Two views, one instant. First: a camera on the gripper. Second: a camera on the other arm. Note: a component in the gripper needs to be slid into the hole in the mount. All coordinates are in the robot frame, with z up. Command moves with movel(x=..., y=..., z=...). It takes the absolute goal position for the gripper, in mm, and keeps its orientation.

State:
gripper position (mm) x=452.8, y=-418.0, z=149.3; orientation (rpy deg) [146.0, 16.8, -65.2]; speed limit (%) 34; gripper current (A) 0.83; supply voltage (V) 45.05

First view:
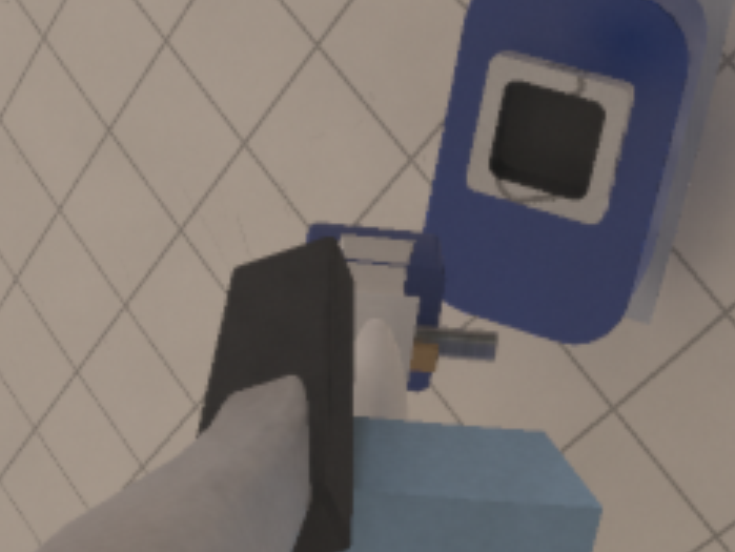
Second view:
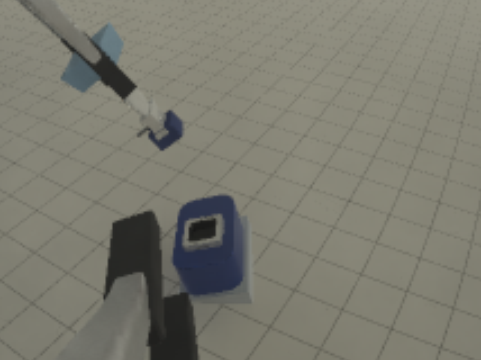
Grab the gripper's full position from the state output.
x=452.8, y=-418.0, z=149.3
